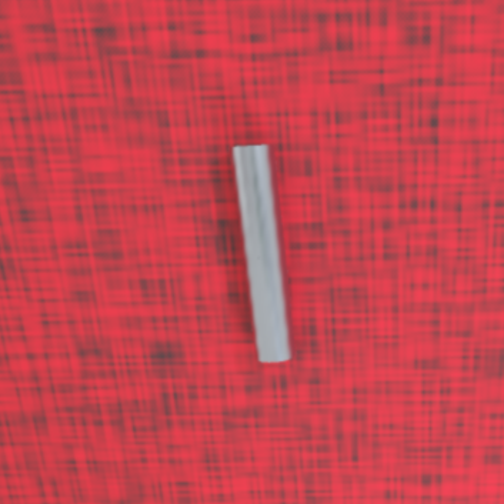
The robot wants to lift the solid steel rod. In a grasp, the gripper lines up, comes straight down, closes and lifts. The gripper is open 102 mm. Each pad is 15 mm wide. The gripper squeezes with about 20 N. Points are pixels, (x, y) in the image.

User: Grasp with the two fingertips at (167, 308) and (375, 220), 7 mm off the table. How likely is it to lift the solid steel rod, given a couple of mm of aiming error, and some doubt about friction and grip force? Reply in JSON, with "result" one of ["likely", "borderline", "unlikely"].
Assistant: {"result": "borderline"}
